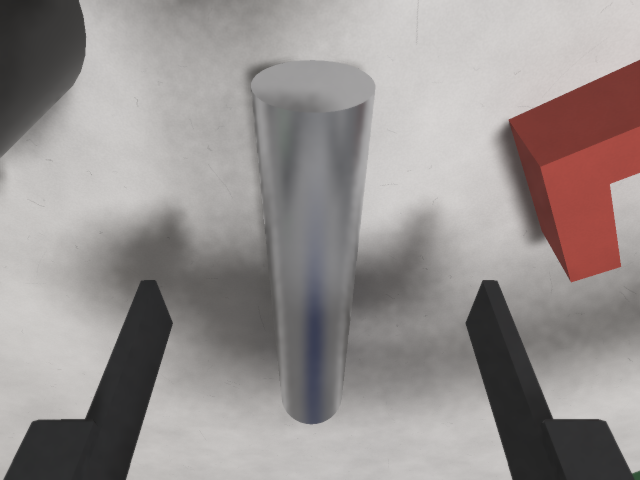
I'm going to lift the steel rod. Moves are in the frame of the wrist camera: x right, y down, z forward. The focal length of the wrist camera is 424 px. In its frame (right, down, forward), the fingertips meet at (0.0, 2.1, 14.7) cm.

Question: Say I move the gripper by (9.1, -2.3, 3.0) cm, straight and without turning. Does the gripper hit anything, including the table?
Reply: Yes.

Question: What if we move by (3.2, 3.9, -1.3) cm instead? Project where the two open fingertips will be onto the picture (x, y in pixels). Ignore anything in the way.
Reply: (254, 429) and (589, 429)

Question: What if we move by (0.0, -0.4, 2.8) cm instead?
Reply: (190, 281) and (447, 281)

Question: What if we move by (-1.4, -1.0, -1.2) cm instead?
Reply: (106, 276) and (441, 276)

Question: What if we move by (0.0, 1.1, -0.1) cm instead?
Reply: (164, 333) and (473, 333)
